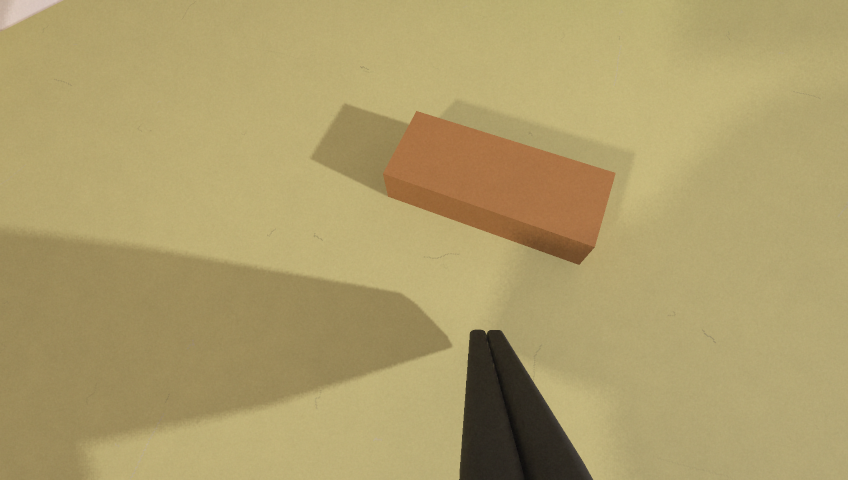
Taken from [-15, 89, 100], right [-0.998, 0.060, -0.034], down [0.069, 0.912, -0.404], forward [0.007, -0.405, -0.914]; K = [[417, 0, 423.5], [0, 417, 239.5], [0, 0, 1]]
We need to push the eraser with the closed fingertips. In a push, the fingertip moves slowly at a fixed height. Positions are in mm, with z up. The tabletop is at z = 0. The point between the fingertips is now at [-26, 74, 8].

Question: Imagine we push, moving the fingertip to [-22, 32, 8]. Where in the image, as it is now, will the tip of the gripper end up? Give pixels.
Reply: [450, 181]

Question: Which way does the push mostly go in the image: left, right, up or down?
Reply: up

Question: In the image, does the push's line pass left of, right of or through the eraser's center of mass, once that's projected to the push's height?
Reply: Left of it

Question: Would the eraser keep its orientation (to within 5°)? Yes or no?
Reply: No
